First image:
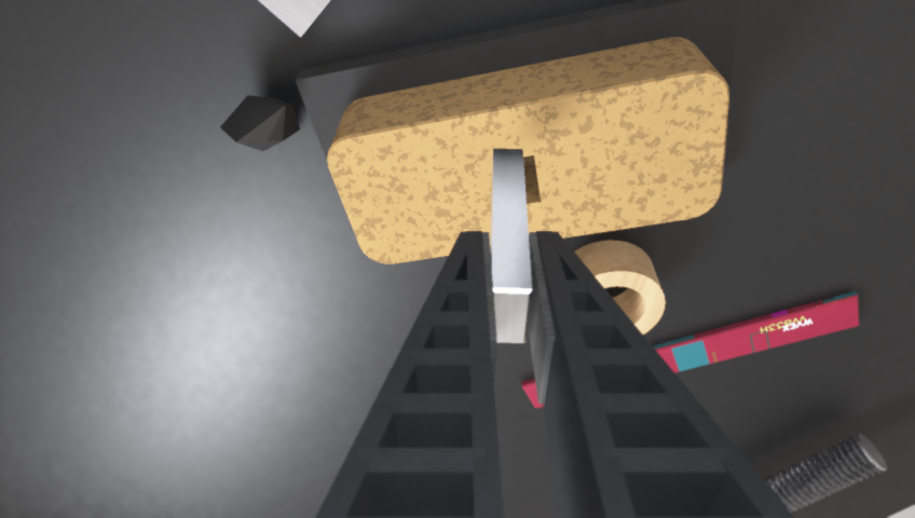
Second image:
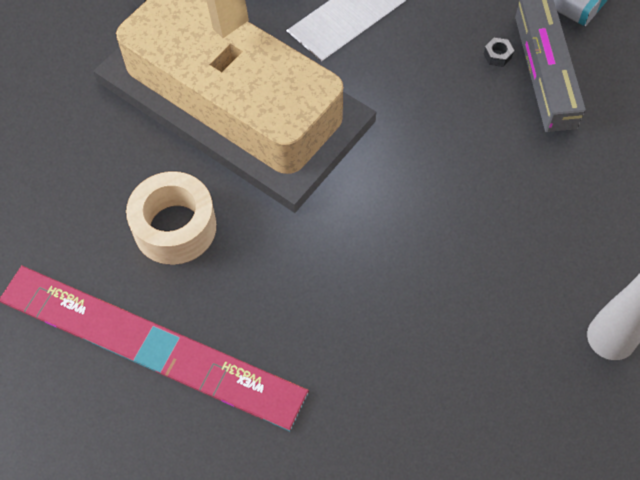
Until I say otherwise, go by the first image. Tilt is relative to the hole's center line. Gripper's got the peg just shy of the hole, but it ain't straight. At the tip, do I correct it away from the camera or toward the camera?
Away

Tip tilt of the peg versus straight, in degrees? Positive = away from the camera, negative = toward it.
-2°

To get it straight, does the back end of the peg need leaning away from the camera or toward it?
Toward the camera

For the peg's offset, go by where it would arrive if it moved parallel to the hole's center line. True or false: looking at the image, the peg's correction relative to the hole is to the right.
True

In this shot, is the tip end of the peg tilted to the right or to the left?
It's tilted to the right.

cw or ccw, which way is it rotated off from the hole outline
cw

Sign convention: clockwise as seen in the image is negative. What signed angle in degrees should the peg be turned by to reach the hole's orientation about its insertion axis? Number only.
12

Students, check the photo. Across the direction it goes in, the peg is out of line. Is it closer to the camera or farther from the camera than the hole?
Closer

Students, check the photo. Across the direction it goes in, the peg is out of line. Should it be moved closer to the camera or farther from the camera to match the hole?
Farther
